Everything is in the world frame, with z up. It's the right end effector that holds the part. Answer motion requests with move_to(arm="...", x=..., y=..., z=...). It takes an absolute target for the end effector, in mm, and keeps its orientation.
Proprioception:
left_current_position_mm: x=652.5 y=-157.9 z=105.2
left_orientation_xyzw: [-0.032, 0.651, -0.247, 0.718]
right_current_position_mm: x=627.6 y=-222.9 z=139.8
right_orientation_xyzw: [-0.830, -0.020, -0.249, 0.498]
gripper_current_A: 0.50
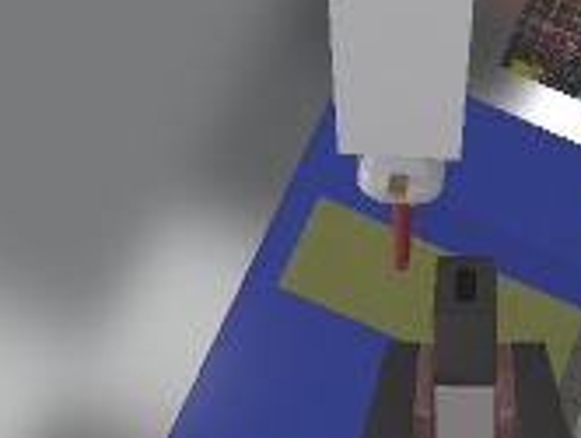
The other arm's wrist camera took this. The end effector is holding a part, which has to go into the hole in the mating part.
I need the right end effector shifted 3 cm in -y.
move_to(arm="right", x=627.6, y=-252.9, z=139.8)
